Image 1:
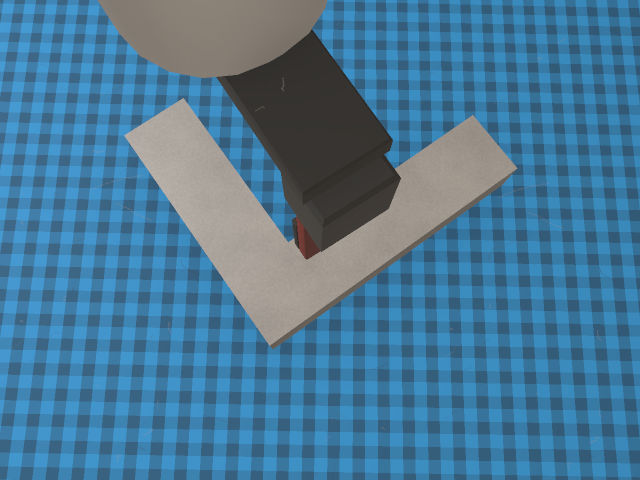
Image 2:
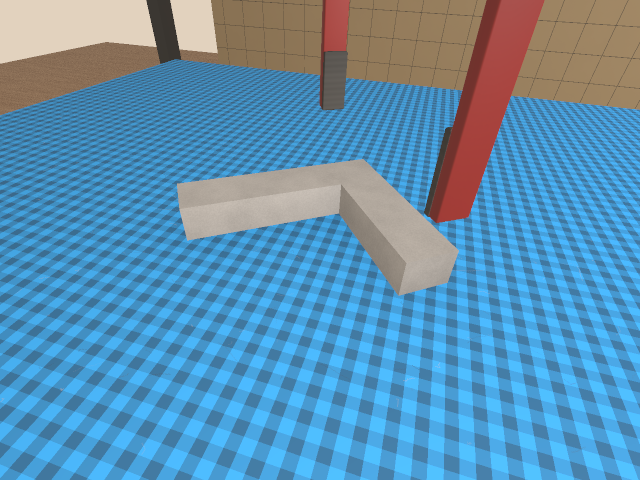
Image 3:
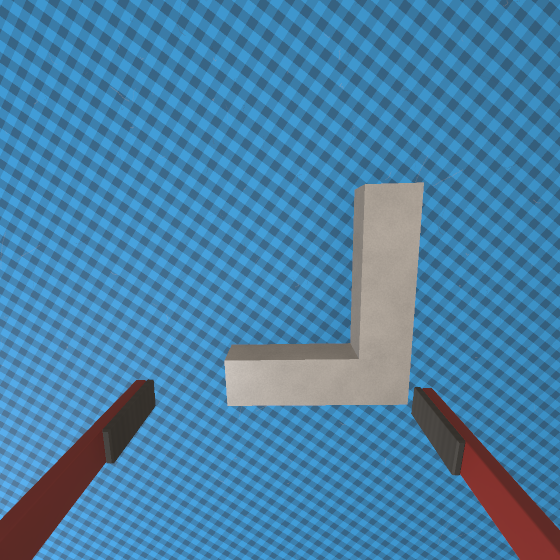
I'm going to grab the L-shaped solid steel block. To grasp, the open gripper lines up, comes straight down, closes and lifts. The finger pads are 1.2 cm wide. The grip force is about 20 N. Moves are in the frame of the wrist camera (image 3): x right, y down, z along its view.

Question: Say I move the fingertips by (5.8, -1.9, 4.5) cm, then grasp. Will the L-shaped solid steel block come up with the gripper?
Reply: Yes
